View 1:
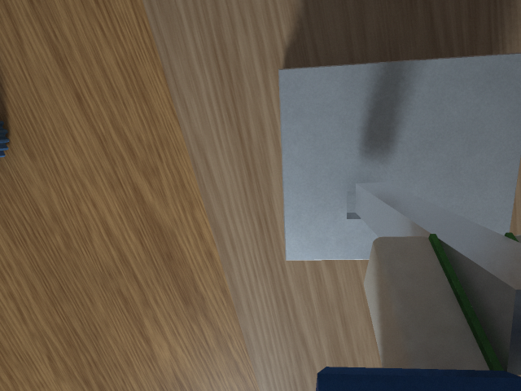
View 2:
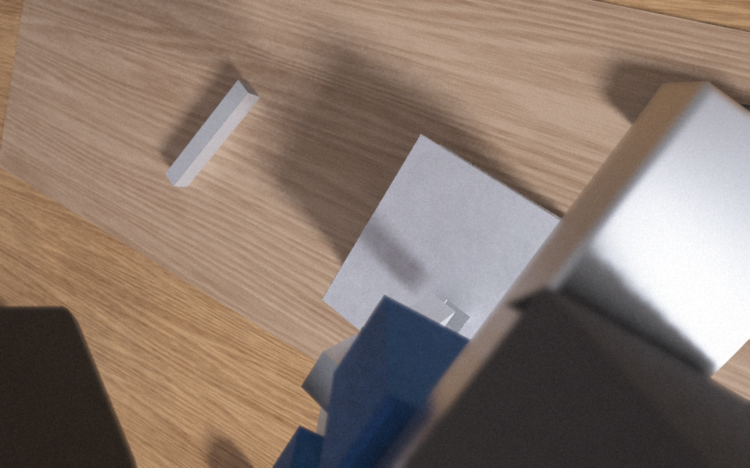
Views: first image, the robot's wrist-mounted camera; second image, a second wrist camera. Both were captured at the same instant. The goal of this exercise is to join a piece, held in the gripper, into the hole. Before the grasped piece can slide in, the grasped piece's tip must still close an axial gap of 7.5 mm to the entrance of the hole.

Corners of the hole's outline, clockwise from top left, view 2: (446, 299), (469, 316), (454, 338), (431, 320)
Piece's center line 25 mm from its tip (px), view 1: (396, 215)
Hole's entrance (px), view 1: (361, 205)
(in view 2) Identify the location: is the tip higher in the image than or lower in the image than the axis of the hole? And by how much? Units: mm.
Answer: 3.6 mm higher
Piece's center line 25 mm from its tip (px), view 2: (413, 329)
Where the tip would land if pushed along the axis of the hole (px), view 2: (441, 308)
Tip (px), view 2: (436, 313)
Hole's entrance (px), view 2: (450, 318)
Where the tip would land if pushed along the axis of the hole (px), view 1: (365, 192)
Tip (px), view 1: (370, 197)
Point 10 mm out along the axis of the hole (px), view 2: (444, 325)
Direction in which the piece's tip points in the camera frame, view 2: [0.43, -0.02, 0.90]
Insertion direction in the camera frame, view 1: [0.09, -0.25, 0.97]
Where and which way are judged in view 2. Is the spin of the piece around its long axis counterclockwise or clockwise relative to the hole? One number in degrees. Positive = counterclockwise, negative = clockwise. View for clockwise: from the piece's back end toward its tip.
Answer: 0
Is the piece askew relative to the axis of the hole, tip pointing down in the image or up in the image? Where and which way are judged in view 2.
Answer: Down
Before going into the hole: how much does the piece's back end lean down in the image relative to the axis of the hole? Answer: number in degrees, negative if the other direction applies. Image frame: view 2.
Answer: -3
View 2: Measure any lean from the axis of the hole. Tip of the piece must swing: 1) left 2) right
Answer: 1
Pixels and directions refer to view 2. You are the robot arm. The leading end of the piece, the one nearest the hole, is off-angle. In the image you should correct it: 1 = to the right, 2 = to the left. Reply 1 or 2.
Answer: 2
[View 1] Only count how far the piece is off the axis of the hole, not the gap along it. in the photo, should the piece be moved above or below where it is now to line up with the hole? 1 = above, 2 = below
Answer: 2
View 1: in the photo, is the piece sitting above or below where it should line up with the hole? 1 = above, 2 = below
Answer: 1
